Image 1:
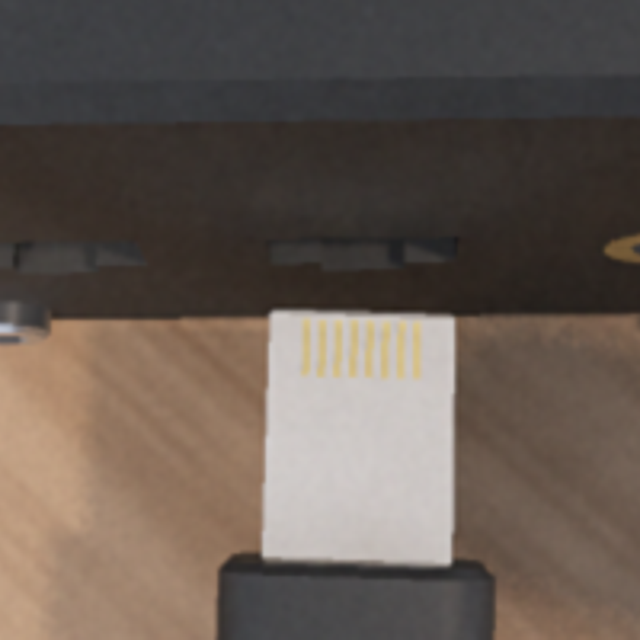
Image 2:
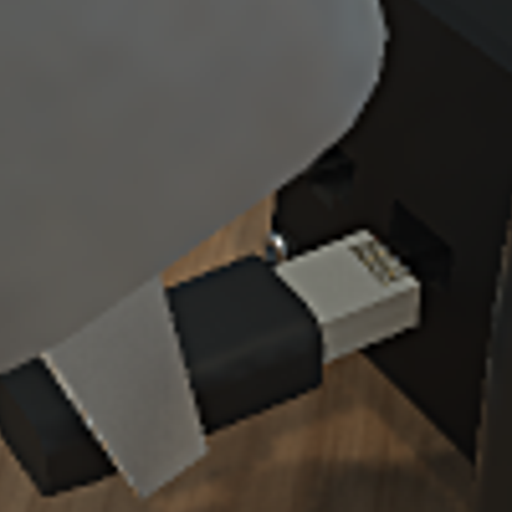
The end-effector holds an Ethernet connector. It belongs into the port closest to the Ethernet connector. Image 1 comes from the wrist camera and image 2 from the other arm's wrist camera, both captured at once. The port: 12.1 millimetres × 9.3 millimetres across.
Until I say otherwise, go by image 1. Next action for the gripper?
Tilt the Ethernet connector's rear end 2° right and 8° towards the camera, pivoting on its tip. Shift the Ethernet connector 3.5 mm towards the camera. Then push it straight in.

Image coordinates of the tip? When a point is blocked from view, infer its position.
[362, 314]

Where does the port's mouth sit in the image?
[362, 250]

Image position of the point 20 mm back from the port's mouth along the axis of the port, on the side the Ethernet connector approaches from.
[366, 584]

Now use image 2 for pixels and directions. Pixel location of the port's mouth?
[419, 246]

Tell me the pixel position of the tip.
[393, 275]

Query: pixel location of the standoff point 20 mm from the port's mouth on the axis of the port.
[283, 289]

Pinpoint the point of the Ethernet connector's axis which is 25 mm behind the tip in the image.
[216, 348]

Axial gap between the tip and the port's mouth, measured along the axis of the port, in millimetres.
3.4 mm

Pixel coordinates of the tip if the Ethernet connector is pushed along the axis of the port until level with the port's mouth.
[415, 268]

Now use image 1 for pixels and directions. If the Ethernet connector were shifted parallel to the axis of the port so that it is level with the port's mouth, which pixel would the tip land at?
[361, 262]

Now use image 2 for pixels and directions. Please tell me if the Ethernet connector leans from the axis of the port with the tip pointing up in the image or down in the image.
Up

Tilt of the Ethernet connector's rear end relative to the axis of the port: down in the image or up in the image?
Down
